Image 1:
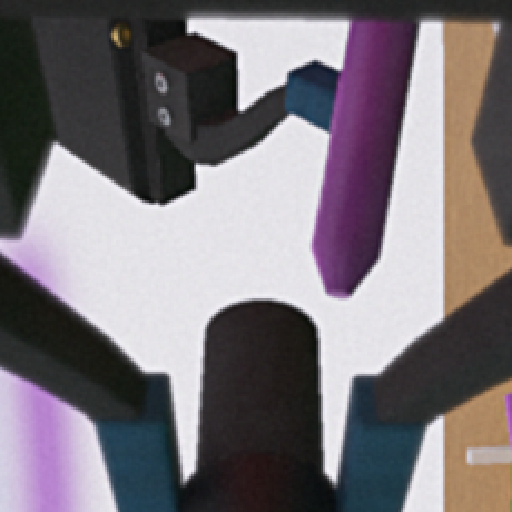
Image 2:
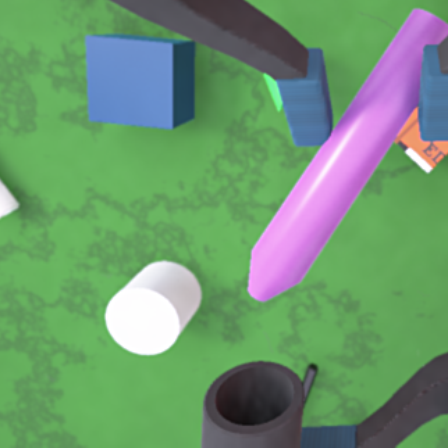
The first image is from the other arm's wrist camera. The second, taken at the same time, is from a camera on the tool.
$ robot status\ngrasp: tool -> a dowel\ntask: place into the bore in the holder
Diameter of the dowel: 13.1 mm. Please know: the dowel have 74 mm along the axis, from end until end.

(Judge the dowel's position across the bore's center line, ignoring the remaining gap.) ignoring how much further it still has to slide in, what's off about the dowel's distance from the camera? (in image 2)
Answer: it's too far

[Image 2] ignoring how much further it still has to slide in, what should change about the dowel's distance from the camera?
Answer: make it closer

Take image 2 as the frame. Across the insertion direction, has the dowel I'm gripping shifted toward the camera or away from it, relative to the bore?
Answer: It has shifted away from the camera.

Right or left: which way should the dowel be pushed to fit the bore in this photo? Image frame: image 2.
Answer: It should be pushed to the right.

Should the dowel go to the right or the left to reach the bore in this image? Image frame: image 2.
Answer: The right

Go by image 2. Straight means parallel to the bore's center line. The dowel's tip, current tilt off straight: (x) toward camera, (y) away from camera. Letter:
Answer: x

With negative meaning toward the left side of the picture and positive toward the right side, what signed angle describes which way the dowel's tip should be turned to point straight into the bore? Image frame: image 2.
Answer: +30°
